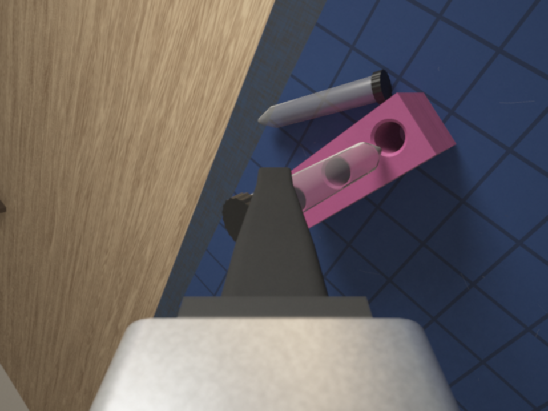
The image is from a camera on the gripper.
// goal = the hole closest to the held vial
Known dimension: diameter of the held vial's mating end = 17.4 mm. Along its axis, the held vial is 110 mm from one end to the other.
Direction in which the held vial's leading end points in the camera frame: [0.66, -0.36, 0.66]
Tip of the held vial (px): (378, 150)
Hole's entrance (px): (388, 137)
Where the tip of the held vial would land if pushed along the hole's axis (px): (379, 149)
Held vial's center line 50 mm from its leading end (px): (328, 176)
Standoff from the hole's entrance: 2.4 mm
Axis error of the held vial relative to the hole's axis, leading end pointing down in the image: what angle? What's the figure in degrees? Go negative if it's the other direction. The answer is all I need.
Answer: -5.9
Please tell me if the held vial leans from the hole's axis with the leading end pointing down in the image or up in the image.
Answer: Up
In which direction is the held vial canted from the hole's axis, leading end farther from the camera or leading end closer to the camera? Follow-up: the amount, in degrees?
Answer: Closer, 9.7 deg
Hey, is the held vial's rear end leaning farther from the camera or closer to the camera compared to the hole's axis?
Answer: Farther
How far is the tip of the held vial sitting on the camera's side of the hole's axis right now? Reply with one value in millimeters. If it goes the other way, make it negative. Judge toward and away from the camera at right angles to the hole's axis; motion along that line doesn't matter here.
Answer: -6.6
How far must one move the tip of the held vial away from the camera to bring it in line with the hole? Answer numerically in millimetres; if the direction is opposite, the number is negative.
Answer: -6.6
